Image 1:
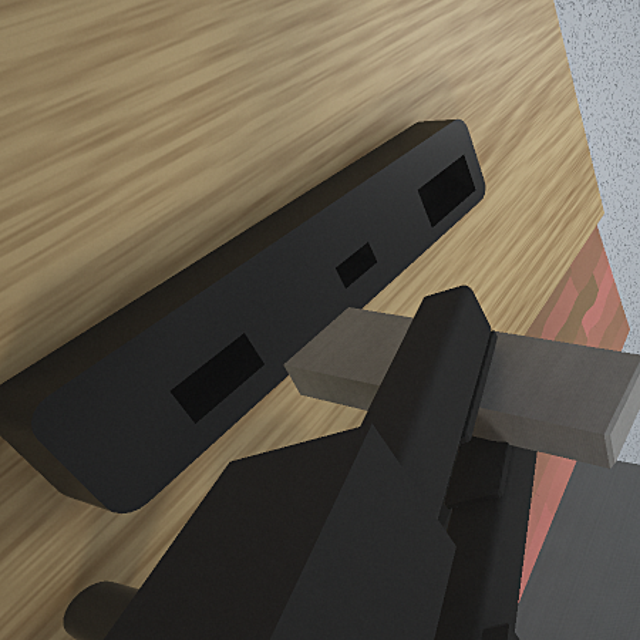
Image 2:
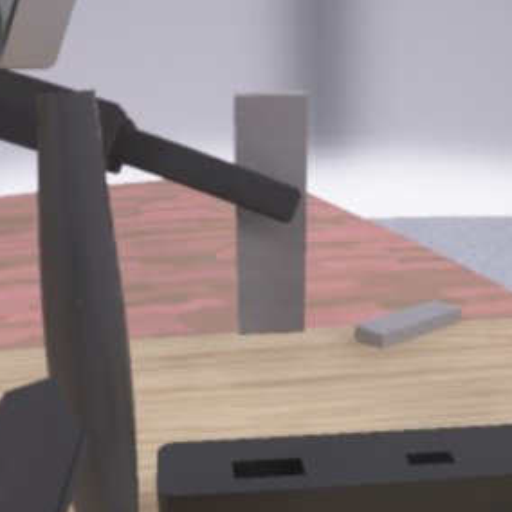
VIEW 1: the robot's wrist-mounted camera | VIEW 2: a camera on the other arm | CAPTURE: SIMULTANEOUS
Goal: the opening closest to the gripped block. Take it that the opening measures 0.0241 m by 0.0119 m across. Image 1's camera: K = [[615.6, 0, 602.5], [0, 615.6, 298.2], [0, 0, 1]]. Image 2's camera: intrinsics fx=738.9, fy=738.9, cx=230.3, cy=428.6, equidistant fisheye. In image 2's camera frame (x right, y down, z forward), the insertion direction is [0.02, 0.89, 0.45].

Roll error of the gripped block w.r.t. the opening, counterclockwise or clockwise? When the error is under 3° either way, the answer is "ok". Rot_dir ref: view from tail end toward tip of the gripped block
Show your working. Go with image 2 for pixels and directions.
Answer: Across its tip, its midline runs from (240, 330) to (299, 328)
Matched to the opening, that would run from (240, 330) to (299, 328)
So it's rolled about 0°
Final answer: ok
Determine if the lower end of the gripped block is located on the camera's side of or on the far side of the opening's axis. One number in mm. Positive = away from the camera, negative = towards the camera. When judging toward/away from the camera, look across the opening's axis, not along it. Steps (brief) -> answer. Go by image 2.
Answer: Image 2: tip at (270, 329), opening at (268, 468)
Image 1: tip at (322, 349), opening at (220, 376)
Let g be the gap along the axis, d the offset away from image 2's camera, and s the offset to the right in image 2
s ≈ 0.6 mm
In image 2 it looks 45.6 mm out along the axis: 0.87 g + 0.5 d = 45.6
In image 1 it looks 18.4 mm out along the axis: 0.58 g - 0.57 d + 0.58 s = 18.4
Solving: g = 44.6 mm, d = 13.7 mm
Final answer: 13.7
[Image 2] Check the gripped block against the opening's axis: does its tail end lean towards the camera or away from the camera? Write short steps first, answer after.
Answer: If it were straight, the gripped block would be seen about 71° from end-on
It's seen about 67° from end-on
Its tail end leans 71 - 67 = 4° towards the camera, so its tip points away from the camera
Final answer: Towards
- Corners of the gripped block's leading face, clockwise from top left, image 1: (285, 364), (345, 311), (356, 335), (299, 389)
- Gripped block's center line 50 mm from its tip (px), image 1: (506, 385)
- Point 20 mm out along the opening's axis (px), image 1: (271, 385)
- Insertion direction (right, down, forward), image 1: [-0.91, -0.06, 0.40]
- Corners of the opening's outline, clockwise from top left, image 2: (231, 461), (301, 457), (306, 474), (234, 479)
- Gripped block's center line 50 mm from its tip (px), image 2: (269, 179)
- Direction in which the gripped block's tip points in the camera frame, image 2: [0.02, 0.86, 0.51]
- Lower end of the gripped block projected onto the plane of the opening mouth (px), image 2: (270, 448)
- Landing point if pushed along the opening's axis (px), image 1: (200, 332)
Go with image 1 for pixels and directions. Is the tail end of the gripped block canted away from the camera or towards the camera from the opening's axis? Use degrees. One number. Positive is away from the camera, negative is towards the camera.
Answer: 3
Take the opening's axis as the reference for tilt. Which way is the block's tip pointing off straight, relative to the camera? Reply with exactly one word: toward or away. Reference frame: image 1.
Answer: toward
